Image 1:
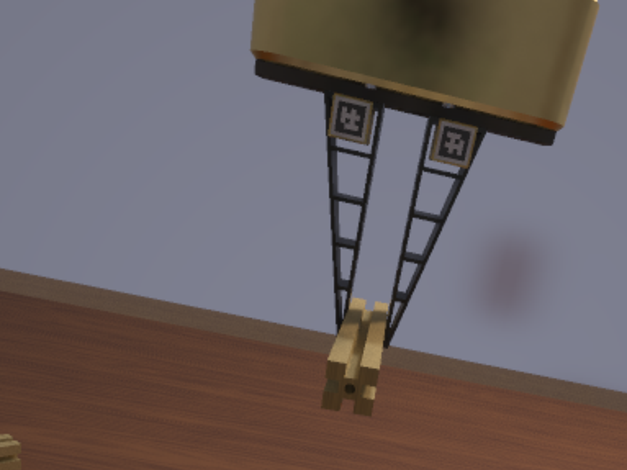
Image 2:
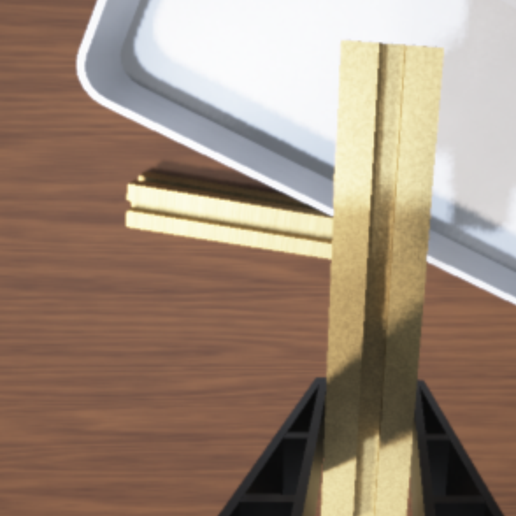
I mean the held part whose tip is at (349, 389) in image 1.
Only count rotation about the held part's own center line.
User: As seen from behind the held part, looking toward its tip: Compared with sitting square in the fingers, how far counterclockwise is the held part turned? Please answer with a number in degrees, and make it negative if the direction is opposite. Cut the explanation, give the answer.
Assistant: -2

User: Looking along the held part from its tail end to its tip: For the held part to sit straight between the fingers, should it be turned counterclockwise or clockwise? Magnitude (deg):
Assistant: 2 degrees counterclockwise
